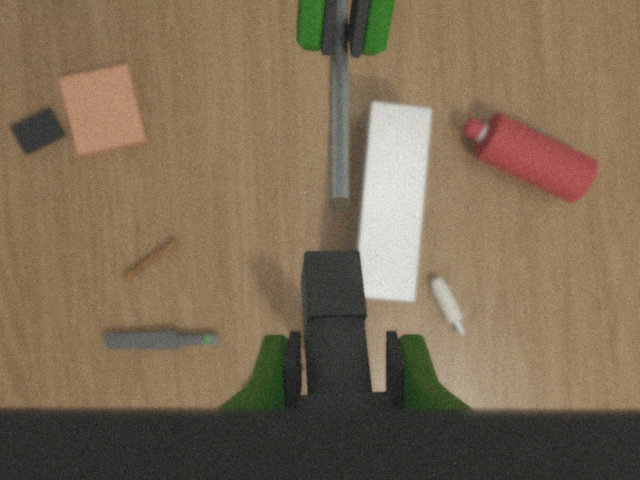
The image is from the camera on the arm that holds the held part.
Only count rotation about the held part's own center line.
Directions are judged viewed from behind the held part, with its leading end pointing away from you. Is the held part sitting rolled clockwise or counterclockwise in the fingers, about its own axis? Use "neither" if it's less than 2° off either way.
Clockwise
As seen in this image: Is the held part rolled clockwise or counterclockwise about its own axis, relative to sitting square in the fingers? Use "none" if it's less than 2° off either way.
Clockwise
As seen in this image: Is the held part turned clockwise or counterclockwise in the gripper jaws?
Clockwise
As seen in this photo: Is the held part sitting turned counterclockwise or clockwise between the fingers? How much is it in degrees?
7° clockwise
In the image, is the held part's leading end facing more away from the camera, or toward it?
Away
